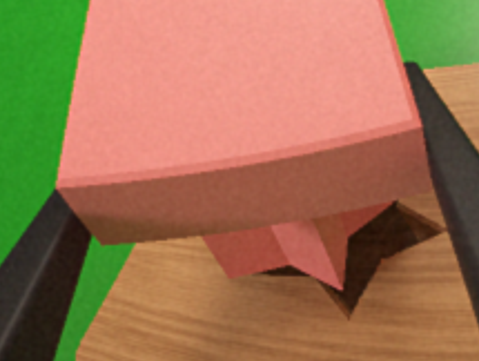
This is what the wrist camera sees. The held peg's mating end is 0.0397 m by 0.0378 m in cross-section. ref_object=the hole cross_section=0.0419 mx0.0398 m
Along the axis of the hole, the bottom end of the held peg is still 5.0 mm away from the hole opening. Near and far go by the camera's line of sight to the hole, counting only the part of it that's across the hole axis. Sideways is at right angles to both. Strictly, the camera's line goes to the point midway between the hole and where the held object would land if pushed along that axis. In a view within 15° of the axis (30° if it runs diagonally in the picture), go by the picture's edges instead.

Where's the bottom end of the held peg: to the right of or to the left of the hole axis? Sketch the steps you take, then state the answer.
Leading end at (302, 223), hole at (346, 230)
Gap along the axis ≈ 5.0 mm
Pushed straight in, it lands at (311, 234)
Its miss has a component of 29.7 px to the left
Scale that way ≈ 4.42 px/mm
Offset = 29.7 / 4.42 = 6.7 mm
Answer: left
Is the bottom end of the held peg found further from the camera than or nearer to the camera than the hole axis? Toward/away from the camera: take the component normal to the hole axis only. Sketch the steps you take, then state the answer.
Leading end at (302, 223), hole at (346, 230)
Gap along the axis ≈ 5.0 mm
Pushed straight in, it lands at (311, 234)
Its miss has a component of 16.9 px further from the camera
Scale that way ≈ 3.32 px/mm
Offset = 16.9 / 3.32 = 5.1 mm
Answer: further
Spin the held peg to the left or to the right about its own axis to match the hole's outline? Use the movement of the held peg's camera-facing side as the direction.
left
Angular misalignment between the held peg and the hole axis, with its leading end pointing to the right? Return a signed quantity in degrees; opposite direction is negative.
-8
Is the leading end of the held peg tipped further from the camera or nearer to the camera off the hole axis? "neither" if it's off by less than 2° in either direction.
further
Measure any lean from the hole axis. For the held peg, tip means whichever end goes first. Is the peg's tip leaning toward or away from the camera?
It's leaning away from the camera.
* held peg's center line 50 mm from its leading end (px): (246, 88)
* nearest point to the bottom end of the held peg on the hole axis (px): (338, 219)
